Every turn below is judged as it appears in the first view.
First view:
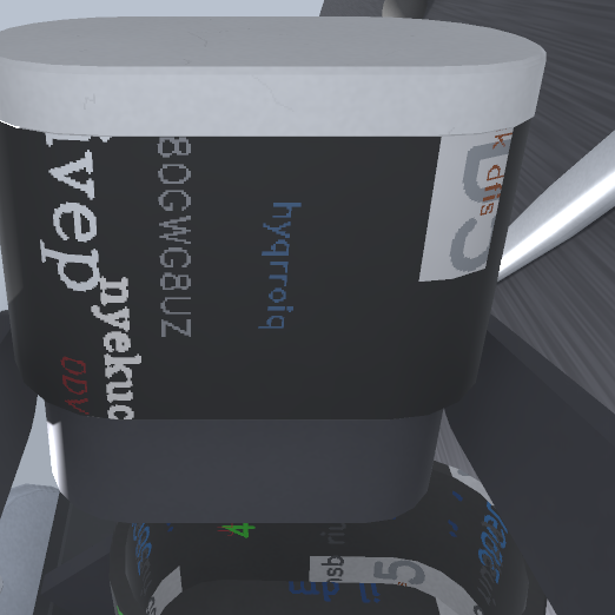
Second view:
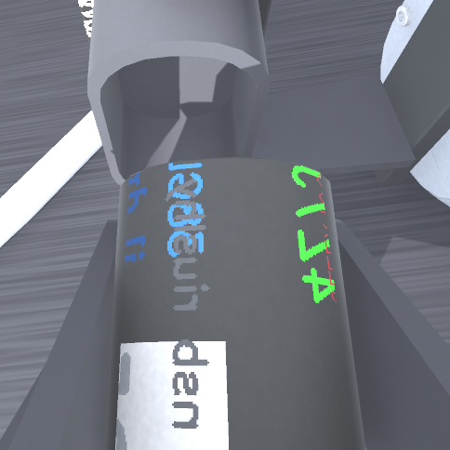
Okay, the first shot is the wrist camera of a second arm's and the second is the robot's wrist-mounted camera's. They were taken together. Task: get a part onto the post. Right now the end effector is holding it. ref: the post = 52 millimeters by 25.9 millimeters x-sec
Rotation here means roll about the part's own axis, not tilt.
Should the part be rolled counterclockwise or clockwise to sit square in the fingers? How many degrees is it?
Counterclockwise, 4 degrees
